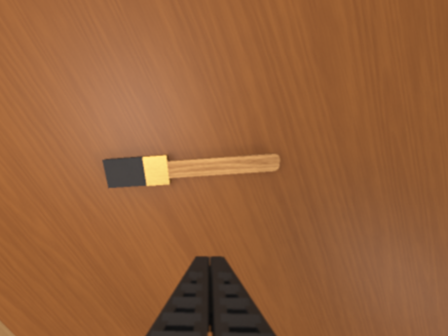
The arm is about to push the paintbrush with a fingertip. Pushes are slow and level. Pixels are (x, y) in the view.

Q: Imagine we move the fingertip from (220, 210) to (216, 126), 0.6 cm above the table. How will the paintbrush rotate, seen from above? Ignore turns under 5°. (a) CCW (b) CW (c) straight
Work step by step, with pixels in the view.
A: In the view, it goes mostly up.
The center of mass is at (179, 168).
The push's line passes right of the center of mass.
Pushing up, right of the center of mass, turns it counterclockwise.
Answer: a
